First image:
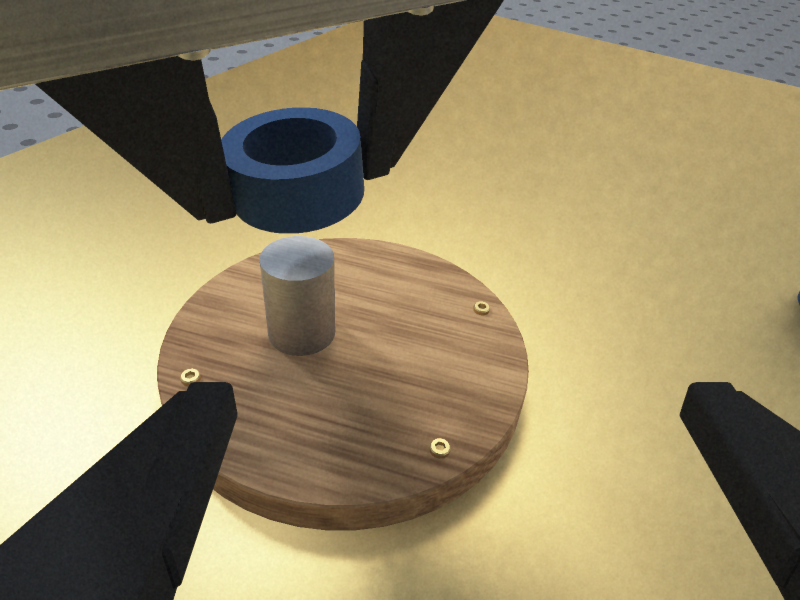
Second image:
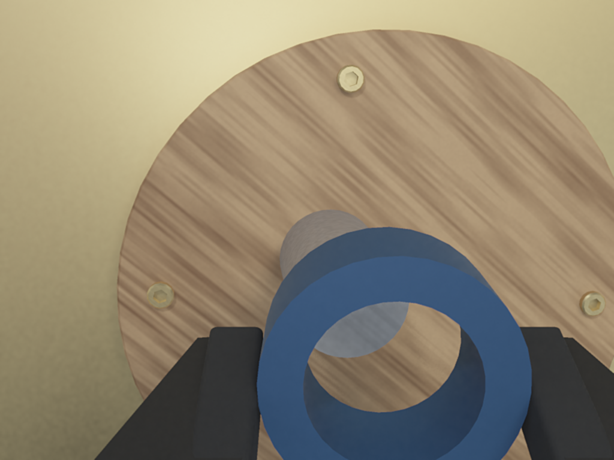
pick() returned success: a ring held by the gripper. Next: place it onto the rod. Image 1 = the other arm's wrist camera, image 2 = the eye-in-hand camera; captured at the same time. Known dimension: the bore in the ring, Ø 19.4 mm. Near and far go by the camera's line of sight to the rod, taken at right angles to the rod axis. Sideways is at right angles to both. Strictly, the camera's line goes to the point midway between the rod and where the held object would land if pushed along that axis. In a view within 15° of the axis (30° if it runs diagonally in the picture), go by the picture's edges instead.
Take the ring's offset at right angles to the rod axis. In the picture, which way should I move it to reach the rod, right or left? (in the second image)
left
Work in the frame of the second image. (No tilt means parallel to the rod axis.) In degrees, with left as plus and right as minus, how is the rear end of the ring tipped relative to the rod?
+6°
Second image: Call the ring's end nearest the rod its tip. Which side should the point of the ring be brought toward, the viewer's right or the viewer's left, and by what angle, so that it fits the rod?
The viewer's left, 6°
